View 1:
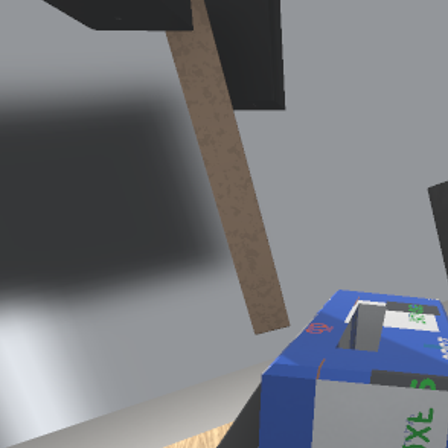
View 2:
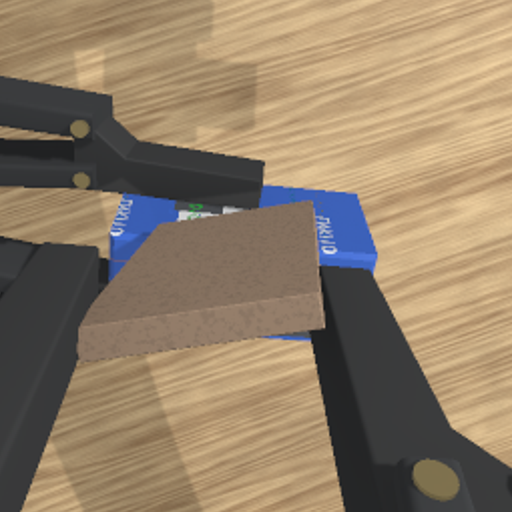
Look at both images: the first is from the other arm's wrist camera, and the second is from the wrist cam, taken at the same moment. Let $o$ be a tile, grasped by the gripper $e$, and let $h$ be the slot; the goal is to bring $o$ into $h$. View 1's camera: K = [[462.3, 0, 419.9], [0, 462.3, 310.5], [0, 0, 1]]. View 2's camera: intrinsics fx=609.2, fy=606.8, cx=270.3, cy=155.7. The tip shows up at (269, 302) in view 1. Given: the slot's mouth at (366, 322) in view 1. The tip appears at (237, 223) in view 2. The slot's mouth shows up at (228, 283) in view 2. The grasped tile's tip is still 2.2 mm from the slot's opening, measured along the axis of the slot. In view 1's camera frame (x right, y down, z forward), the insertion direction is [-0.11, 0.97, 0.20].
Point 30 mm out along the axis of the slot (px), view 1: (379, 170)
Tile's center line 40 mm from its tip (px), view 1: (208, 85)
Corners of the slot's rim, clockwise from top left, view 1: (358, 303), (386, 306), (377, 351), (335, 347)
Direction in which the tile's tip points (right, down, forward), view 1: [0.15, 0.93, 0.33]
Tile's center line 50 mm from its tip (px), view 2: (204, 307)
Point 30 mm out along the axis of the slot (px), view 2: (226, 369)
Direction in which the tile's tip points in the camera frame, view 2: [0.05, -0.16, 0.99]
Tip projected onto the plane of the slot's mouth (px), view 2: (237, 218)
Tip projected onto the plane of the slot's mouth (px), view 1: (268, 313)
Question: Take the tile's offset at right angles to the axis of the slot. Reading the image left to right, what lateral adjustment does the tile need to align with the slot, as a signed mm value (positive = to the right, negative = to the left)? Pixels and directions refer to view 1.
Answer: +19 mm
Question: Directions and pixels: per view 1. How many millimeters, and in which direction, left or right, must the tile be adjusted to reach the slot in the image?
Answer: 19 mm, right
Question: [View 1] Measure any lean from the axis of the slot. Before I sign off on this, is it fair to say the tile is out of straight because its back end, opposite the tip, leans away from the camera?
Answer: No
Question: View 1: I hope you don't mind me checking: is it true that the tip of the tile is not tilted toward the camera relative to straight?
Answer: Yes
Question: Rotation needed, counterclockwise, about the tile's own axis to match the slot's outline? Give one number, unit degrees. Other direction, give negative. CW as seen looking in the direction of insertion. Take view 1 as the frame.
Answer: -17.5
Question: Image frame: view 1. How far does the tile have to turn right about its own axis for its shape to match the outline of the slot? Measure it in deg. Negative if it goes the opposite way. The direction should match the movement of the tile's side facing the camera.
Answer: -17.5
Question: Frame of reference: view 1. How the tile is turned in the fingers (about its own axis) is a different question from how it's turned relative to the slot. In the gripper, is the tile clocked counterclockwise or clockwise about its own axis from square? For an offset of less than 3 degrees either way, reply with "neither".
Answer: Counterclockwise
